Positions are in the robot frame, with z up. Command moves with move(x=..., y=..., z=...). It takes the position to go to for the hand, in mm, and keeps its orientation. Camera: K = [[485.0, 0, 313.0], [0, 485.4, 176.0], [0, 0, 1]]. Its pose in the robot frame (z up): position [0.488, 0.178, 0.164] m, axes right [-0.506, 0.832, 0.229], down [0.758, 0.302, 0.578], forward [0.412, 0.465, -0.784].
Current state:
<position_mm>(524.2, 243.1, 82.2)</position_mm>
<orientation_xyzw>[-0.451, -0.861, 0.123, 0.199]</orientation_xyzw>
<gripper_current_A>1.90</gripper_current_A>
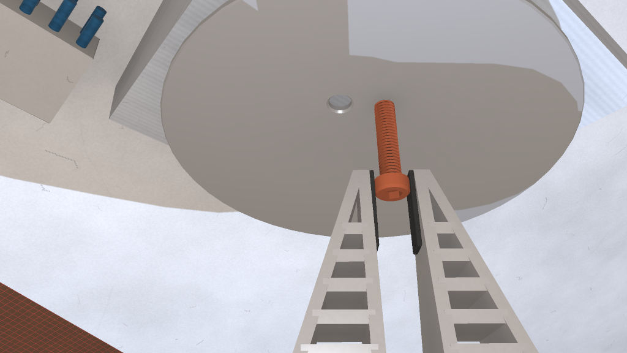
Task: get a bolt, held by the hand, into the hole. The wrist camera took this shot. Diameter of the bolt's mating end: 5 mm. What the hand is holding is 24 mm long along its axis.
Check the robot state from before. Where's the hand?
(524.2, 243.1, 82.2)

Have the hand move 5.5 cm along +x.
move(x=579.2, y=243.1, z=82.2)
